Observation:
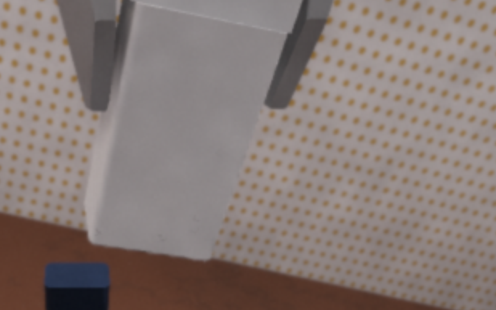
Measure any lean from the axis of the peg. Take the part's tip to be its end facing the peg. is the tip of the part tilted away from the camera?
no
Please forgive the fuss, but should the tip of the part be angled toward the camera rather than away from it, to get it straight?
No
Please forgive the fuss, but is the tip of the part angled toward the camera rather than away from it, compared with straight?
Yes
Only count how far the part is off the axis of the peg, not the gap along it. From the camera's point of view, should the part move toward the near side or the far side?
Toward the near side.
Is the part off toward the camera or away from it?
away
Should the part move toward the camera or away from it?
toward
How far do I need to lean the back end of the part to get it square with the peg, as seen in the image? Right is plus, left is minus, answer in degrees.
-10°
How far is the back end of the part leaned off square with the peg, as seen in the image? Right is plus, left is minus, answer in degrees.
10°
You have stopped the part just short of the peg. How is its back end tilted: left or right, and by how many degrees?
Right, 10°
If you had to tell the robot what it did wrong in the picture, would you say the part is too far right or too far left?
I'd say it's too far right.
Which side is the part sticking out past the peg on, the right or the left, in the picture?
right
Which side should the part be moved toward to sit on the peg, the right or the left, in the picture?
left
